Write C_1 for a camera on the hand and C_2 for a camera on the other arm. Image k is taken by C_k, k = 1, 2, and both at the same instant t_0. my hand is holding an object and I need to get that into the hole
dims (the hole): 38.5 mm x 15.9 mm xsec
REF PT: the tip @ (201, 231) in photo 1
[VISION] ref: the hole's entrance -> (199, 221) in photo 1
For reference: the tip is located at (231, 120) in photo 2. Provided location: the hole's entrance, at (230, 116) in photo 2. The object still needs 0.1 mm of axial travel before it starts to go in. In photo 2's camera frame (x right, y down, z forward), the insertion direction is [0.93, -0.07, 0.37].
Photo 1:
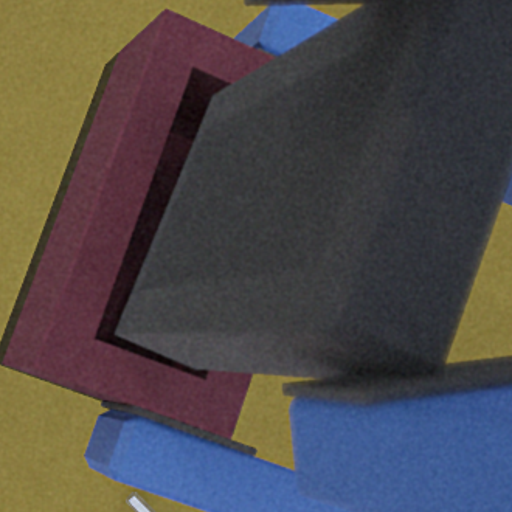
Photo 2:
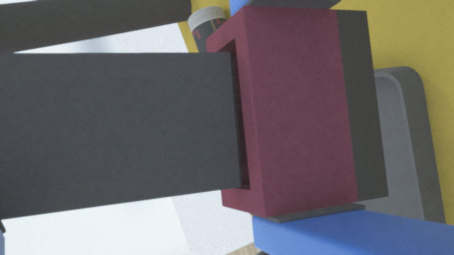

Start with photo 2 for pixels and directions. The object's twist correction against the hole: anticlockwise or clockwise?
The twist correction is anticlockwise.
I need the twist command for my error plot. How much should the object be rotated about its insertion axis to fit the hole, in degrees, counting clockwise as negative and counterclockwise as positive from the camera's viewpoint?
3°
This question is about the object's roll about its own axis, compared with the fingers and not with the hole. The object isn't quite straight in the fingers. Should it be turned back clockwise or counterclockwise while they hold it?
It should be turned back counterclockwise, 28 degrees.
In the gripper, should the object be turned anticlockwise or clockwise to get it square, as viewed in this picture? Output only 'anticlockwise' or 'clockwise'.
anticlockwise
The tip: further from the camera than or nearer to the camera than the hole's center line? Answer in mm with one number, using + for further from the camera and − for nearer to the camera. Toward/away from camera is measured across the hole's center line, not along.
-0.7
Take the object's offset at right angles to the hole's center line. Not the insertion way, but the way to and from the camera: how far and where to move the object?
0.7 mm farther from the camera
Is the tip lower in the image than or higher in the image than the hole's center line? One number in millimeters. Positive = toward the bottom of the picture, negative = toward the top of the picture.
1.0
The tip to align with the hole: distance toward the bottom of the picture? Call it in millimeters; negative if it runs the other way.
-1.0
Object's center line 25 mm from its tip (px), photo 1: (265, 213)
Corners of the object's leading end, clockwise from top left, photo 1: (215, 111), (272, 139), (186, 354), (126, 328)
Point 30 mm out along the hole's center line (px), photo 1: (278, 197)
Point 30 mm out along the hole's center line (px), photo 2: (115, 124)
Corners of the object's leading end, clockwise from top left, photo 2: (221, 64), (233, 58), (243, 180), (230, 178)
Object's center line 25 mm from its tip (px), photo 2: (137, 127)
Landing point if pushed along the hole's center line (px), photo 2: (232, 120)
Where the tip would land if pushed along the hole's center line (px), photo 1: (200, 231)
